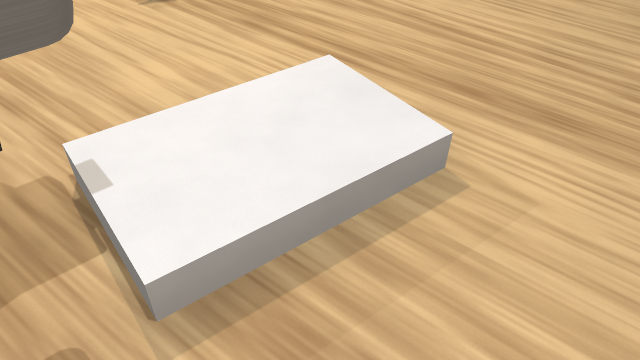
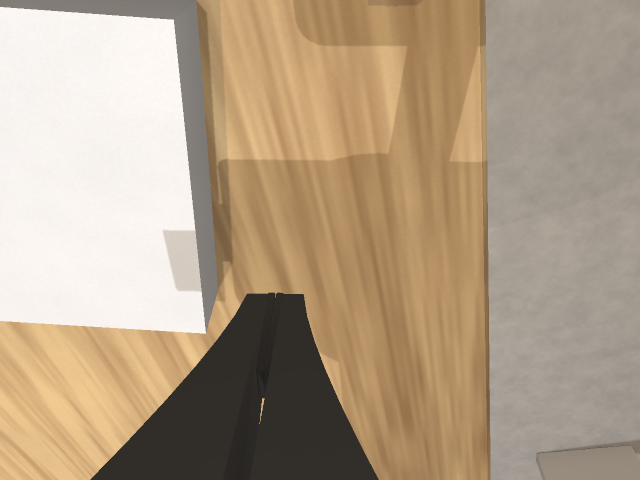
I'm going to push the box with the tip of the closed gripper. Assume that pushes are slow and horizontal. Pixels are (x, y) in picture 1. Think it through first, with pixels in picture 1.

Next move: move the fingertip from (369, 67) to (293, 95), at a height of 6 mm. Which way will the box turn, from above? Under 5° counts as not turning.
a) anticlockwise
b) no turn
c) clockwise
Center of mass: (263, 156)
Looking along the push, its line passes 43 mm right of the center of mass.
Pushing on the right turns it counterclockwise.
Answer: a
